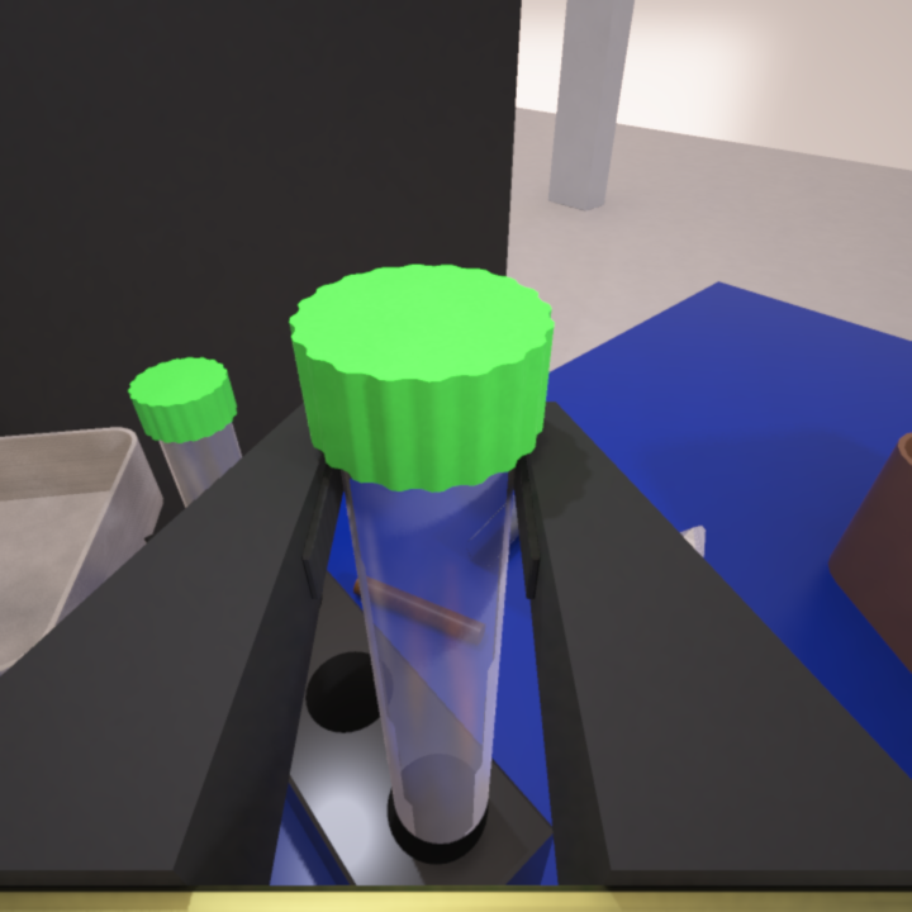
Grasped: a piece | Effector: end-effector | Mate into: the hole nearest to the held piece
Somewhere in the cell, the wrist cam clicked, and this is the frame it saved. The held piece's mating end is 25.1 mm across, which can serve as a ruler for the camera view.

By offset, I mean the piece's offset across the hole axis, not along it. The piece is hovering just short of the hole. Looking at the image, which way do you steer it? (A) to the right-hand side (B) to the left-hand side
B
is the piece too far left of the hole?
no
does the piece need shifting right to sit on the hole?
no
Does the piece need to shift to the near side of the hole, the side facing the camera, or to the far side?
far
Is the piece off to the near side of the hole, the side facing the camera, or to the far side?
near
